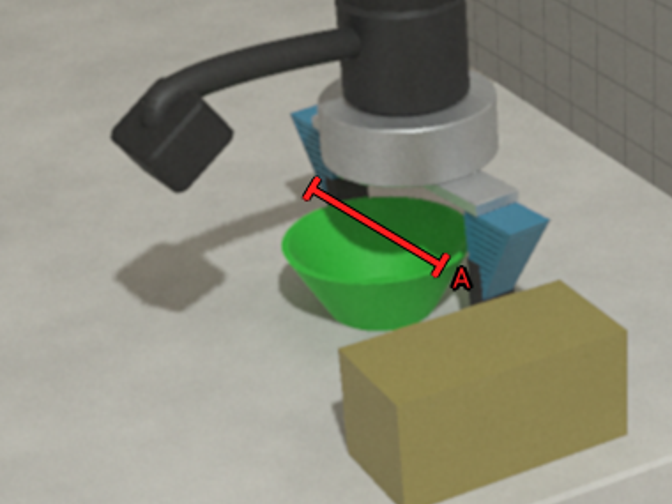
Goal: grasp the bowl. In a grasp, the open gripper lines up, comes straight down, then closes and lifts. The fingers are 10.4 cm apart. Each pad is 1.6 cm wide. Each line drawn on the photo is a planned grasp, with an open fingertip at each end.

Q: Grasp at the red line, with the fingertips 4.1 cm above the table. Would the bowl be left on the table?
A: Yes
